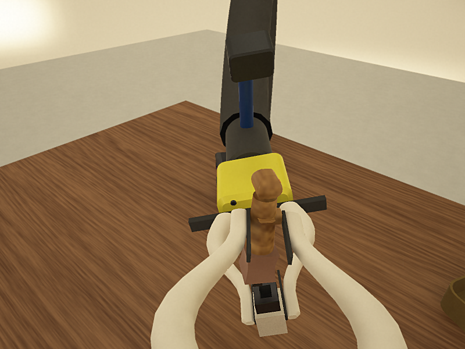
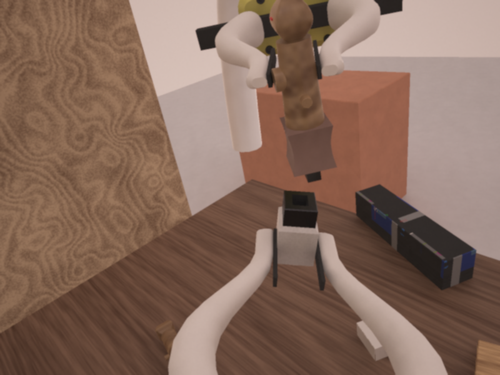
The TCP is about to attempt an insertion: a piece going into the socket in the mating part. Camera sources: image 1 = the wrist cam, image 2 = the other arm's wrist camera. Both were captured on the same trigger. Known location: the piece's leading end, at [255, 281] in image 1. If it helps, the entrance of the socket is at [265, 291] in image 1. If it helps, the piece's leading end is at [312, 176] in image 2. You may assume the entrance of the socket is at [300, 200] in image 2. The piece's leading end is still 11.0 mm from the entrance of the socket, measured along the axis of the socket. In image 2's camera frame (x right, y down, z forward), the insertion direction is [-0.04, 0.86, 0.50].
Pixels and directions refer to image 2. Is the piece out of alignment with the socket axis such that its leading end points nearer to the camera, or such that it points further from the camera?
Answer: further

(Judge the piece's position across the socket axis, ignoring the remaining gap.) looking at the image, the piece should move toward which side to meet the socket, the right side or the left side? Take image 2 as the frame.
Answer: the left side

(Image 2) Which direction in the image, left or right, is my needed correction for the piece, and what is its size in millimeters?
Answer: Left, 4 mm

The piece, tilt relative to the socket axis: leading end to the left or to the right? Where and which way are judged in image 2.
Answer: right

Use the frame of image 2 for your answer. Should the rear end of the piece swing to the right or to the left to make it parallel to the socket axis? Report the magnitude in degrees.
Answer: 13.5° right

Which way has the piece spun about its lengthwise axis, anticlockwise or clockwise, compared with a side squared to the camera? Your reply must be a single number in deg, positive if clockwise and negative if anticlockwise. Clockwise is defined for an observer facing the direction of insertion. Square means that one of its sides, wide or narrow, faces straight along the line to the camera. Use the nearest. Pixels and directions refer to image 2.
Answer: -9.2

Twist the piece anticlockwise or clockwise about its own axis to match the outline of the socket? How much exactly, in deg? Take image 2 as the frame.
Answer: 8.7° clockwise

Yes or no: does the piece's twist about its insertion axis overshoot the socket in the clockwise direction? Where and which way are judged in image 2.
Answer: No

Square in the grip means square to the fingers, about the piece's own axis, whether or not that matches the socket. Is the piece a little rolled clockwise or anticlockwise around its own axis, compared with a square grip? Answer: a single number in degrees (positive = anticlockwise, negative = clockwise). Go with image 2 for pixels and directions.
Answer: 11.5

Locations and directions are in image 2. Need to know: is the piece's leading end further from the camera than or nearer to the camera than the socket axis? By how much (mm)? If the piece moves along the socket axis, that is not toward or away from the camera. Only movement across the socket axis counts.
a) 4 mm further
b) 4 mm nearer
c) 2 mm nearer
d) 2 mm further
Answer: d

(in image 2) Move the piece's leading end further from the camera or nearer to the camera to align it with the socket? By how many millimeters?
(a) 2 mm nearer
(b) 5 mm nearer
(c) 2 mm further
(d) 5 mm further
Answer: a
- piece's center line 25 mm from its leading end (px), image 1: [259, 246]
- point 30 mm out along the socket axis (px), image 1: [257, 254]
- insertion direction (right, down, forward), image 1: [0.19, 0.82, 0.53]
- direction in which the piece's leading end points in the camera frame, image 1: [-0.05, 0.88, 0.47]
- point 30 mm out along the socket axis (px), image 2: [308, 135]
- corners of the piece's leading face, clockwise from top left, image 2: [304, 173], [317, 170], [321, 180], [308, 183]
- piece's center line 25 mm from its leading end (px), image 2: [305, 122]
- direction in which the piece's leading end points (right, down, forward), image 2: [0.21, 0.81, 0.54]
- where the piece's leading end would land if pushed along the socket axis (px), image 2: [309, 199]
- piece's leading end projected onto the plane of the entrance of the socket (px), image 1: [258, 294]

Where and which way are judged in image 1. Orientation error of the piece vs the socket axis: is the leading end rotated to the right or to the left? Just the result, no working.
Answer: left

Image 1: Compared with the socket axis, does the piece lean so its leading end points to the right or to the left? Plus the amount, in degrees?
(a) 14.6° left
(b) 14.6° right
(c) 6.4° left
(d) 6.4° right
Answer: a

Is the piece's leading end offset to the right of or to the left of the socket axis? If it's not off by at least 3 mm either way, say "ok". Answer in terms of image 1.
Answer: left
